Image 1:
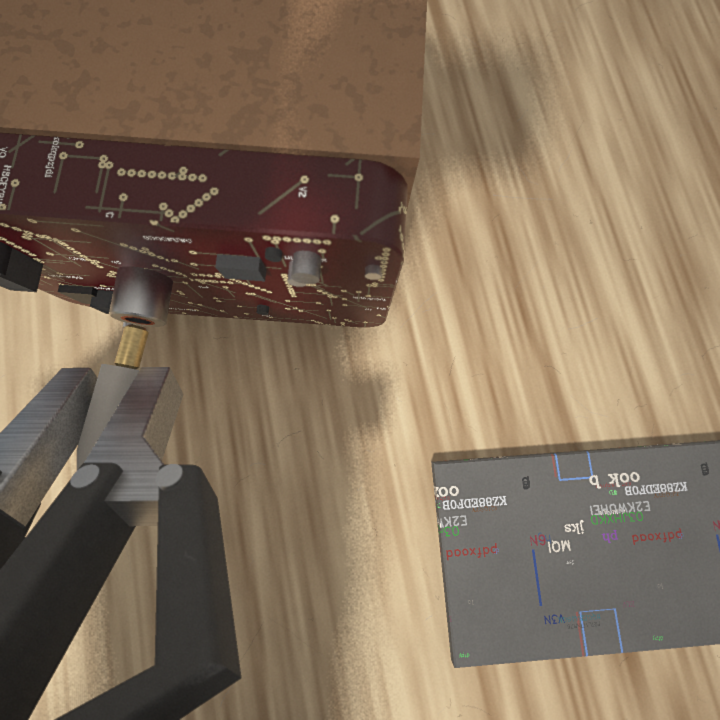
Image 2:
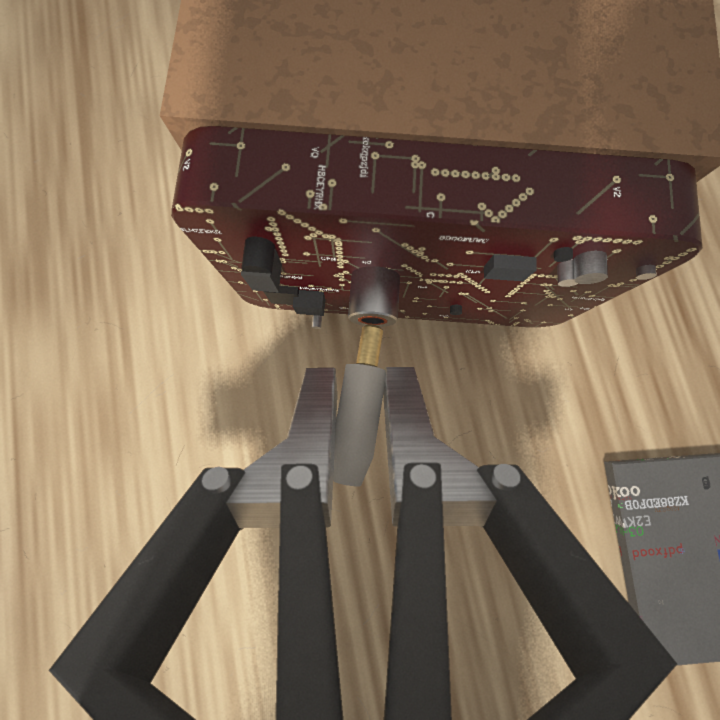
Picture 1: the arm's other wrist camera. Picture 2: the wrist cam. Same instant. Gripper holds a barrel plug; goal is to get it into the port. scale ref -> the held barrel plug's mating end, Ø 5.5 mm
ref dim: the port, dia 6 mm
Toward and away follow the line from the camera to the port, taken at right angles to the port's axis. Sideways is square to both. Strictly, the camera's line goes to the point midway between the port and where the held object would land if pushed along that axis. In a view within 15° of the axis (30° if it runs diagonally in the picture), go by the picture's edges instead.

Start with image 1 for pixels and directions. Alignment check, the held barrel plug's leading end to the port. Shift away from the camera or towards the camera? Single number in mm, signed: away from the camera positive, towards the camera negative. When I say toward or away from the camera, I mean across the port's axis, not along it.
0.2

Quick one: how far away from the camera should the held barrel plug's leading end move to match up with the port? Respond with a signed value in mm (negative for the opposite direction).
0.2
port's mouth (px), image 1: (138, 320)
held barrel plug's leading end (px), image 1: (137, 326)
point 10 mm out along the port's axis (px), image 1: (131, 358)
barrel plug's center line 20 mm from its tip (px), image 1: (116, 404)
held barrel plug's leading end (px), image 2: (373, 326)
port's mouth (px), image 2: (372, 320)
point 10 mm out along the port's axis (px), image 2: (370, 358)
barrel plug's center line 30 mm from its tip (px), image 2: (353, 444)
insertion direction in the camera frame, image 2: [0.07, -0.98, 0.17]
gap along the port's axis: 1.6 mm
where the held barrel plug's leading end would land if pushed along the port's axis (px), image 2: (373, 320)
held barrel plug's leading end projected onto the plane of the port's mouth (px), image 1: (138, 320)
